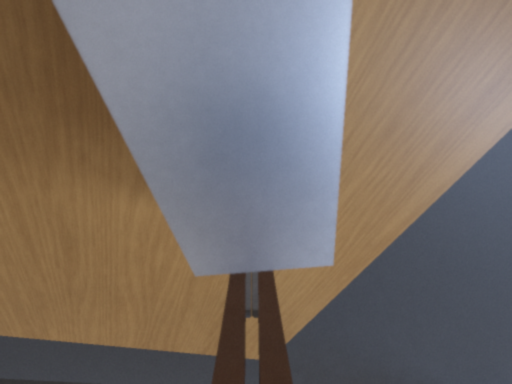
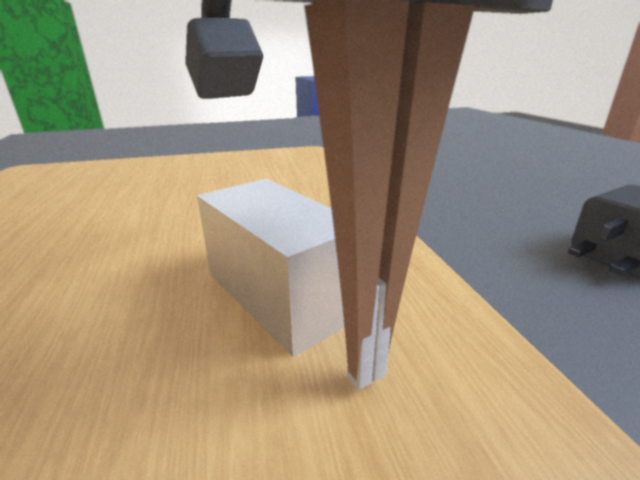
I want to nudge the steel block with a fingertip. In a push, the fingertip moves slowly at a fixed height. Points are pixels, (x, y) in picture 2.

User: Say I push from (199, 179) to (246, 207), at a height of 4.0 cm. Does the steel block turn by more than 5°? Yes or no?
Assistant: No
